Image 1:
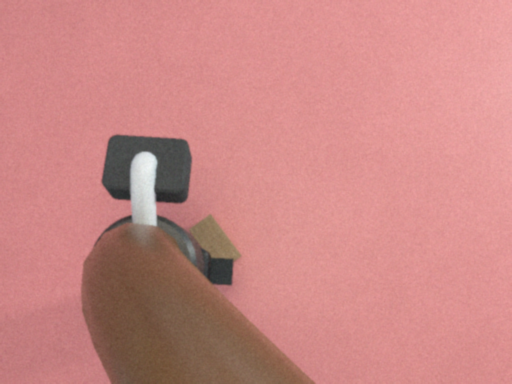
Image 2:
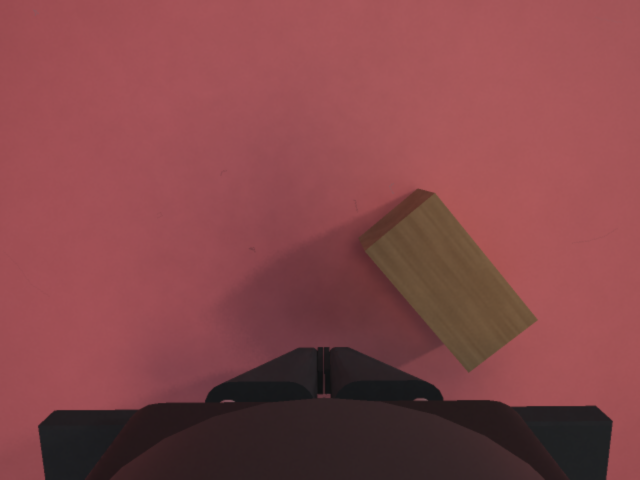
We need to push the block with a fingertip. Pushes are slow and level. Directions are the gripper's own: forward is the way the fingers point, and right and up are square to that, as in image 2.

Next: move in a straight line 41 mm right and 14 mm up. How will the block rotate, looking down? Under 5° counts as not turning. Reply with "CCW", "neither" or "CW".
CCW

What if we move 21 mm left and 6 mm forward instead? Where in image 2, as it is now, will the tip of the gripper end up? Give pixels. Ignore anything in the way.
(254, 349)

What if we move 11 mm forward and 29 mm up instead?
(322, 250)

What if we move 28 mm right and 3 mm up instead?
(420, 346)
